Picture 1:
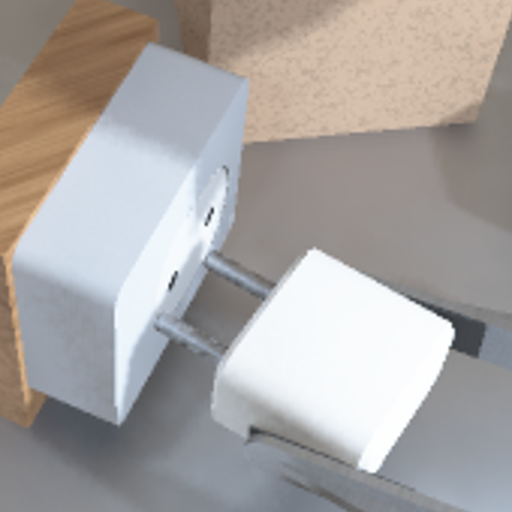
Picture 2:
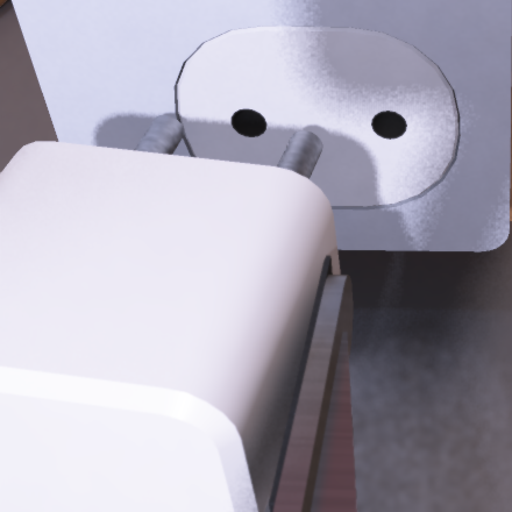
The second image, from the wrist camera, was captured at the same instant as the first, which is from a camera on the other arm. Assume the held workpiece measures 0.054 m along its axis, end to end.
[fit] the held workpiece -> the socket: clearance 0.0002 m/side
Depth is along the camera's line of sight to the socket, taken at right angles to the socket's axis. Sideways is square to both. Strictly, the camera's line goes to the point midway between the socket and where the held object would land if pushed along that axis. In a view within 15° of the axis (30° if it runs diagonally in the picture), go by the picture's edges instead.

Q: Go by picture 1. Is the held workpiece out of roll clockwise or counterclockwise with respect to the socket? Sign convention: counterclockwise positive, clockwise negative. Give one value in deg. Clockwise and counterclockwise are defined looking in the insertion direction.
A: -1
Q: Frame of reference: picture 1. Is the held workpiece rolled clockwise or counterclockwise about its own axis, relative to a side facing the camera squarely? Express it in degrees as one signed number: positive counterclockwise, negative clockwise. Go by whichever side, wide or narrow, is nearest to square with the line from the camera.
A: -30
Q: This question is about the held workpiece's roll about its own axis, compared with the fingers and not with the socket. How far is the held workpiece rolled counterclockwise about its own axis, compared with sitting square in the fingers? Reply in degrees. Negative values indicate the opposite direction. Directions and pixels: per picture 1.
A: 1
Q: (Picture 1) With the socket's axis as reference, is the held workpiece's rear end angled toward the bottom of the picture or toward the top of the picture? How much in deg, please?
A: Down, 7°
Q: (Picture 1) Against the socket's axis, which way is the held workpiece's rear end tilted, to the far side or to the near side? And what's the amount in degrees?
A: Near side, 4°
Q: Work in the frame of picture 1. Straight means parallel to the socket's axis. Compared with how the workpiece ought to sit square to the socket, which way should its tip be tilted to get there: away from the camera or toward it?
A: Toward it
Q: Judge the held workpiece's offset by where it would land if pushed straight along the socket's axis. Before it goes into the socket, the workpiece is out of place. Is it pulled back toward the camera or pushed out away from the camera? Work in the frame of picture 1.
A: Pulled back
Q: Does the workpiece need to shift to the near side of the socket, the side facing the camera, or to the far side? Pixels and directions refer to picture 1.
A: far
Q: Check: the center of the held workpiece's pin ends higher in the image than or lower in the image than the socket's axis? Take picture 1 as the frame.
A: Lower
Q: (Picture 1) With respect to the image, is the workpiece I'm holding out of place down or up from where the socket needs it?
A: down
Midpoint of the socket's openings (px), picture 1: (191, 248)
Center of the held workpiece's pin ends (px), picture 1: (183, 288)
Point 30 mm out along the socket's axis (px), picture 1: (319, 300)
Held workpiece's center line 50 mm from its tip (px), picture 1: (390, 406)
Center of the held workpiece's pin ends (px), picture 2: (238, 133)
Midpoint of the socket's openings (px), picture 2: (319, 124)
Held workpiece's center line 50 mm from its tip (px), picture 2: (71, 436)
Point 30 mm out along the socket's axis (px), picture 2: (282, 280)
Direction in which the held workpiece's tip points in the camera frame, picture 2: [0.14, -0.66, 0.74]
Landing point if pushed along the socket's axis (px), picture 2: (242, 120)
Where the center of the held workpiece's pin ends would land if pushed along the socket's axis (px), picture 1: (170, 282)
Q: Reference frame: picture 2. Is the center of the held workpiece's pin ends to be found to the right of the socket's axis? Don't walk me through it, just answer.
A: No
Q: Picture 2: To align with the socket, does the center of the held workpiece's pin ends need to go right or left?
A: Right
